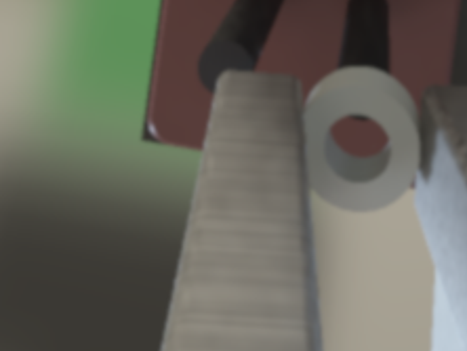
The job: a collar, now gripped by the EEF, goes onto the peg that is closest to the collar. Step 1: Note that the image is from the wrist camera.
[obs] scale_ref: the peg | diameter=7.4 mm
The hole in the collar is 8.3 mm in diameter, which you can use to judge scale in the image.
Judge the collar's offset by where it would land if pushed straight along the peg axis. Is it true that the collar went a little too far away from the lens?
Yes
